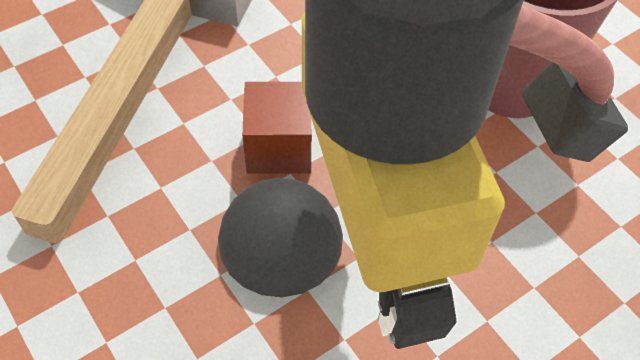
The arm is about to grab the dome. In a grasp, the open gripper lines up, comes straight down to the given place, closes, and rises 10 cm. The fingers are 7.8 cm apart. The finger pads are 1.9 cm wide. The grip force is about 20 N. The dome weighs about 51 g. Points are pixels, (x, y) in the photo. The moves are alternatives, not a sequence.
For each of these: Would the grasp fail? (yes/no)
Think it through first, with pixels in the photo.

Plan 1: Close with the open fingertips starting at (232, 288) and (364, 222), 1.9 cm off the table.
Way in: clear.
The fingers overlap it by 1.3 cm from their tips.
They meet a corner or a slope.
That's too steep for friction to hold.
Answer: yes

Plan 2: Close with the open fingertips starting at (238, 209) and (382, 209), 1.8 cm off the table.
Way in: a finger hits the dome at (236, 217).
Answer: yes
